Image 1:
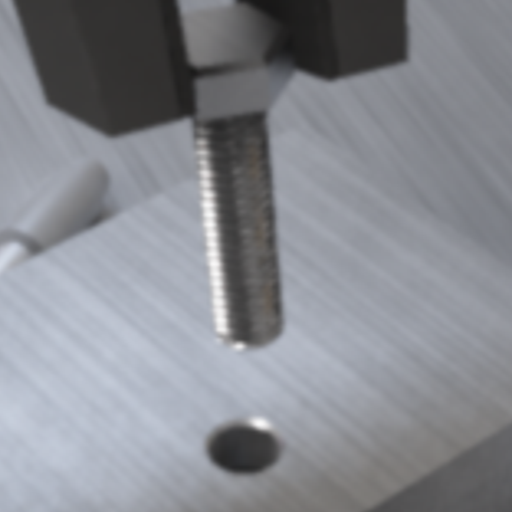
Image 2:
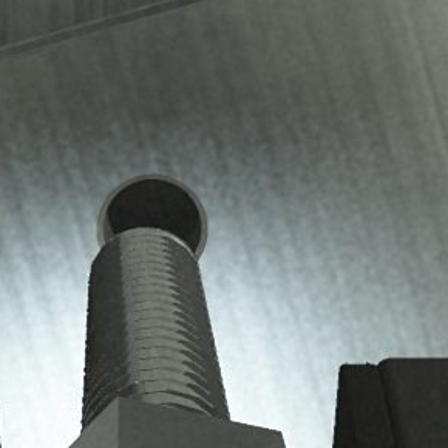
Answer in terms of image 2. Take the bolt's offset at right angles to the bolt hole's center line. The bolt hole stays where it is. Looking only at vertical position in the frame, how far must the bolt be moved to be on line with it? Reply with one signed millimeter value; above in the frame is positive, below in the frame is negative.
-1.2 mm
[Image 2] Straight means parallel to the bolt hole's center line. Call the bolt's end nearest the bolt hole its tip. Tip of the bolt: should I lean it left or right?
Right.
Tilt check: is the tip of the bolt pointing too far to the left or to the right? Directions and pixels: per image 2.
left
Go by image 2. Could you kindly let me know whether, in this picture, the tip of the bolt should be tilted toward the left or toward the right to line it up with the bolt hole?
The tip should be tilted toward the right.
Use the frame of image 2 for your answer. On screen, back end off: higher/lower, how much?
Lower, 5°
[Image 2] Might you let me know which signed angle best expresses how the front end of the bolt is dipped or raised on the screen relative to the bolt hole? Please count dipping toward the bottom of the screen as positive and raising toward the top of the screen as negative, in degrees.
-5°
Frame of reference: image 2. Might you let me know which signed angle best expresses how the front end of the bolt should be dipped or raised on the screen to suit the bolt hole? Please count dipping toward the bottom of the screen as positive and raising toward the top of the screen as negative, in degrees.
+5°
